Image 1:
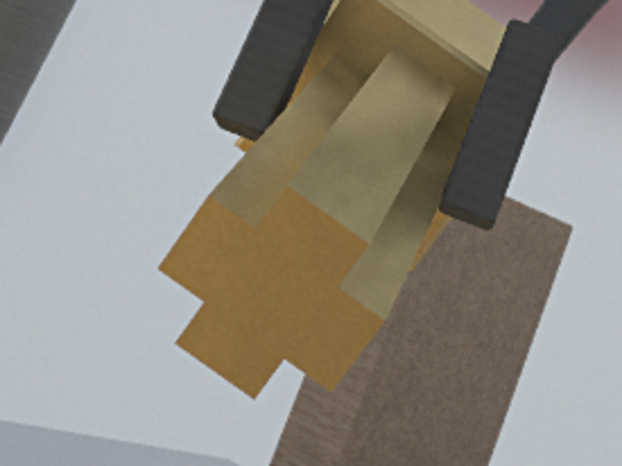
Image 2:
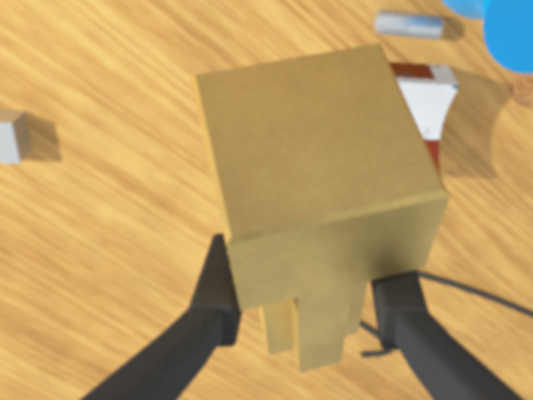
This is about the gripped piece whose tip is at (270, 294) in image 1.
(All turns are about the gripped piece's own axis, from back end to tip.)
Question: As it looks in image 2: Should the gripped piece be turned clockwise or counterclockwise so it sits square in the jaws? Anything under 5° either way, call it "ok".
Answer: Clockwise
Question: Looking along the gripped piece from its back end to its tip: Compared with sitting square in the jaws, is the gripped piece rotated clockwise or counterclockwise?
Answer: Counterclockwise
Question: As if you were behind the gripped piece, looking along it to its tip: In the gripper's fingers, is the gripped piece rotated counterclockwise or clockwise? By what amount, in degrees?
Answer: Counterclockwise, 16°
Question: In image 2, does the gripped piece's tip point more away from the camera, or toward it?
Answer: Away
